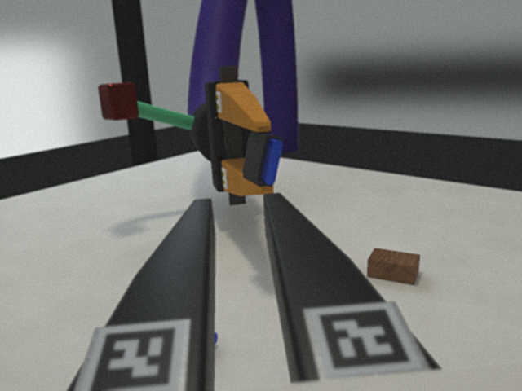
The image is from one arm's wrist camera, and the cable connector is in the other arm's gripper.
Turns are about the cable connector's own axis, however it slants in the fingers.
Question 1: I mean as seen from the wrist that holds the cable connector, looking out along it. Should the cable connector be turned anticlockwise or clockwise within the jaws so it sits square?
Clockwise

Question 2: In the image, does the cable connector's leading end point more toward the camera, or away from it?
Toward
